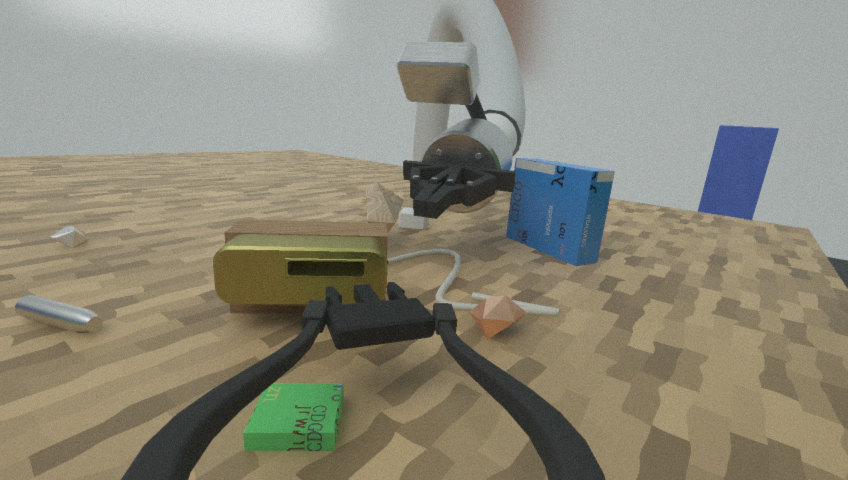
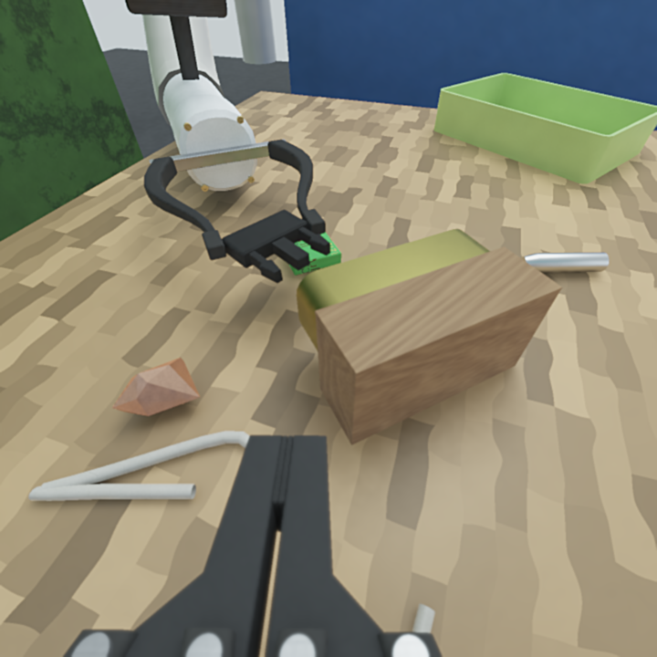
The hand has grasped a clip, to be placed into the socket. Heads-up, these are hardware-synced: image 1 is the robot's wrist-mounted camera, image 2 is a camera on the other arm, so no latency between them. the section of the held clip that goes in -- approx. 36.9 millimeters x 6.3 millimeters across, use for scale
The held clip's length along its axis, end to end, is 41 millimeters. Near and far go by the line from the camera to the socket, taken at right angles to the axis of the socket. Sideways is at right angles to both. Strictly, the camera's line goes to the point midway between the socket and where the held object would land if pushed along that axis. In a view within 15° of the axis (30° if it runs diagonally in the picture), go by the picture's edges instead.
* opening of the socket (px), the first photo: (326, 268)
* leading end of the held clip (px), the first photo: (361, 290)
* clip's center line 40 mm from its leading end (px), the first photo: (388, 333)
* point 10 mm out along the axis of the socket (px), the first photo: (324, 275)
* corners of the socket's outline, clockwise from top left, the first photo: (287, 260), (364, 262), (364, 276), (287, 275)
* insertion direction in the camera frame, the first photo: [-0.13, -0.29, 0.95]
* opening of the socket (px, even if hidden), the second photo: (360, 272)
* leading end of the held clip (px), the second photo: (304, 262)
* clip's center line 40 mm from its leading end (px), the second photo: (256, 230)
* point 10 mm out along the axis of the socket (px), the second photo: (349, 260)
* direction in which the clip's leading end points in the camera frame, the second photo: [0.68, 0.52, -0.52]
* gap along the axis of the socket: 2.12 cm
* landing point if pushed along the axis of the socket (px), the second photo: (323, 289)
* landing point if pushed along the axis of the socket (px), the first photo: (361, 273)

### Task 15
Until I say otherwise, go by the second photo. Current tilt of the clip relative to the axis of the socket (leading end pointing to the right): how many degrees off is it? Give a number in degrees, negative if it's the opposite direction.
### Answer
14.8

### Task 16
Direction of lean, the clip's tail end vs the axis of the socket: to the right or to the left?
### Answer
left

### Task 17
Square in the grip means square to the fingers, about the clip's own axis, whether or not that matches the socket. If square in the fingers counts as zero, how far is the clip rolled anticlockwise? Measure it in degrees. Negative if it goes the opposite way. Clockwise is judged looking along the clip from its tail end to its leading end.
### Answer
-2.2

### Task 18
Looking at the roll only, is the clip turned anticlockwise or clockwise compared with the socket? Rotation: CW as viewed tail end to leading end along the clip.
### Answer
clockwise

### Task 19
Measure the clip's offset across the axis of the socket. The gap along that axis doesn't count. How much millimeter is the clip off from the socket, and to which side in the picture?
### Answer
16.9 mm to the left

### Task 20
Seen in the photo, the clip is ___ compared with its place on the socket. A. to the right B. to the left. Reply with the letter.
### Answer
B
